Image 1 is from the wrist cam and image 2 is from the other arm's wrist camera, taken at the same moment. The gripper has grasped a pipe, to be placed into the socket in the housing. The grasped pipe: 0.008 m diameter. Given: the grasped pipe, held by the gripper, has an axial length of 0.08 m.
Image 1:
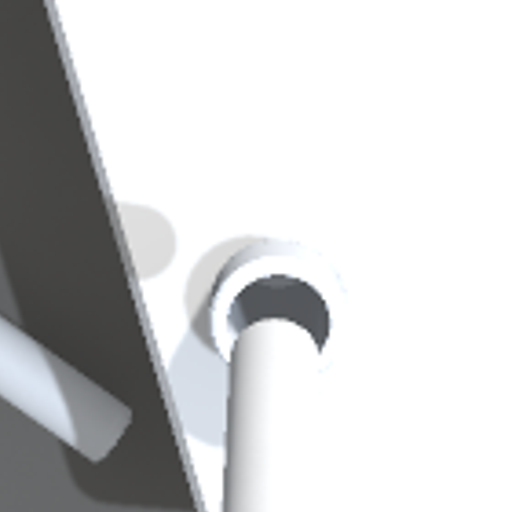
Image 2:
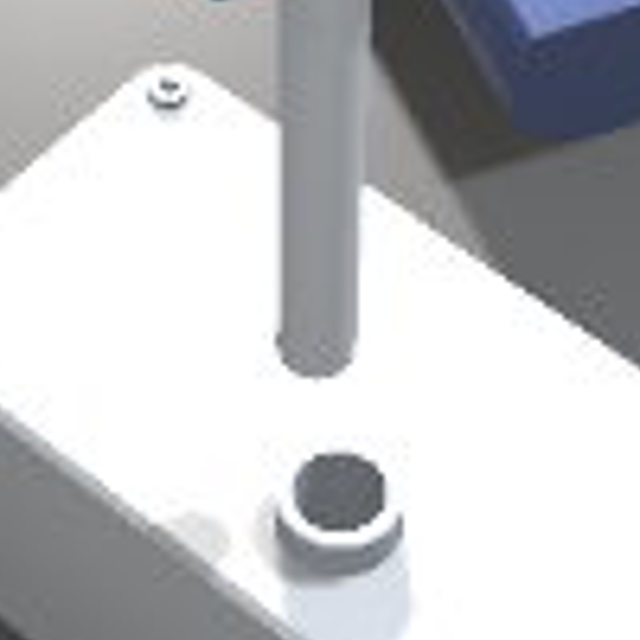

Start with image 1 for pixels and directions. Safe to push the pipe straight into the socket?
No. Shift the pipe 4 mm away from the camera. Then push it straight in.

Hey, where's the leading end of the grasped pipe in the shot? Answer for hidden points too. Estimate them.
[274, 361]

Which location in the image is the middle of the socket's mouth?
[278, 323]

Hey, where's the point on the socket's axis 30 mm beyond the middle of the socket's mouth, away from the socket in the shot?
[279, 440]

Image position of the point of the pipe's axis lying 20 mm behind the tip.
[274, 447]

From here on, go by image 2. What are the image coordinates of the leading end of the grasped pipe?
[316, 346]

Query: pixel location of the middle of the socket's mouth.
[339, 491]

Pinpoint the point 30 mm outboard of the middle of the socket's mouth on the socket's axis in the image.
[345, 324]

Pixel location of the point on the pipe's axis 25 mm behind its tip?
[320, 193]

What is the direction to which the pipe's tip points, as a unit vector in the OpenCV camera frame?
[0.06, 0.59, 0.81]

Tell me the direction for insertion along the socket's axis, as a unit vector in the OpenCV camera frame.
[0.06, 0.59, 0.81]

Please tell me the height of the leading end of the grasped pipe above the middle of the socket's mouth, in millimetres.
22

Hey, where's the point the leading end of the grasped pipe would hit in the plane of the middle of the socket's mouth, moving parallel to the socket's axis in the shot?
[313, 465]

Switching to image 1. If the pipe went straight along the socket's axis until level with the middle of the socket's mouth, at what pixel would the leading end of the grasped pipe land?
[274, 283]

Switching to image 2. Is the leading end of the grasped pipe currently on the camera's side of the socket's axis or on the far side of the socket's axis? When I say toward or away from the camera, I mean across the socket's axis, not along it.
far side

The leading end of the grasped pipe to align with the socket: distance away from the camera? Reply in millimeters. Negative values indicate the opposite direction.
-3

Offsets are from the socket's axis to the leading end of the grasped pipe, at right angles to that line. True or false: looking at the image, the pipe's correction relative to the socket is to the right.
True
